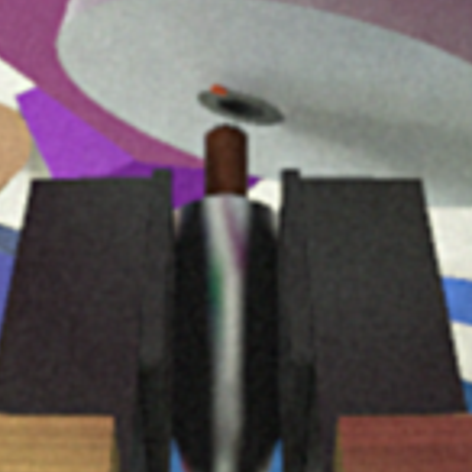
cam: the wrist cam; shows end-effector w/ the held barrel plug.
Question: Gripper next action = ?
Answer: Swing the held barrel plug's tail end 14 degrees left and 9 degrees away from the camera, pivoting on its tip. Move the held barrel plug 1.0 mm right. Then guide it straight in.
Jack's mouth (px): [240, 107]
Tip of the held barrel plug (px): [226, 130]
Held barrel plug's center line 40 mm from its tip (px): [226, 461]
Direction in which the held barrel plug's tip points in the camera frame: [0.00, -0.94, 0.33]
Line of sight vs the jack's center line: 71 degrees
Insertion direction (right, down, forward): [0.25, -0.95, 0.21]
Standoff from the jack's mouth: 3.2 mm
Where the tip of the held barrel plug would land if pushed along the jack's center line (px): [232, 105]
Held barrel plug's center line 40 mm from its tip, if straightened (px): [139, 454]
